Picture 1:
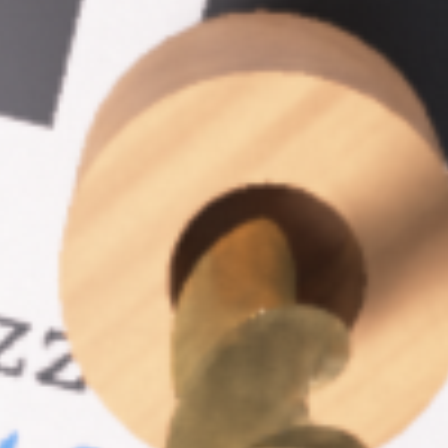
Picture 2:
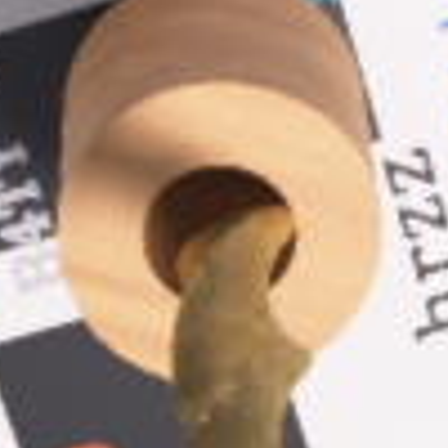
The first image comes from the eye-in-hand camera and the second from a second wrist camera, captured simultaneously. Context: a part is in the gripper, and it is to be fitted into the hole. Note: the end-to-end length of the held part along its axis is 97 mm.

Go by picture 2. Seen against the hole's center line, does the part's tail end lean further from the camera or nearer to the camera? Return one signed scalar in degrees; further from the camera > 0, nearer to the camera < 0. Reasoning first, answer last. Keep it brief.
If it were straight, the part would be seen about 23° from end-on
It's seen about 23° from end-on
Its tail end leans 23 - 23 = 0°
Answer: 0
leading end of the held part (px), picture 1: [257, 302]
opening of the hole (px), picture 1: [267, 280]
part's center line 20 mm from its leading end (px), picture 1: [262, 379]
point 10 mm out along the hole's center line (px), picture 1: [270, 316]
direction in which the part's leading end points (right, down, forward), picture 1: [-0.02, -0.27, 0.96]
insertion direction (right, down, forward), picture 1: [-0.02, -0.27, 0.96]
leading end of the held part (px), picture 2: [235, 244]
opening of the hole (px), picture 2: [219, 237]
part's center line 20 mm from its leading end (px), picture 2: [241, 352]
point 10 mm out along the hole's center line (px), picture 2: [222, 288]
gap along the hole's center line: 1.5 mm
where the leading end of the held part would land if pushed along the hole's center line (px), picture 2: [234, 236]
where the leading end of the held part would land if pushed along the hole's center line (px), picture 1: [257, 297]
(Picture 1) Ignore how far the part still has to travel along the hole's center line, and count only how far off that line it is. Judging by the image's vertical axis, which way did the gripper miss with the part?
Down
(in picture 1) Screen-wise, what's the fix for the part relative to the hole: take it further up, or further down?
Take it further up on the screen.
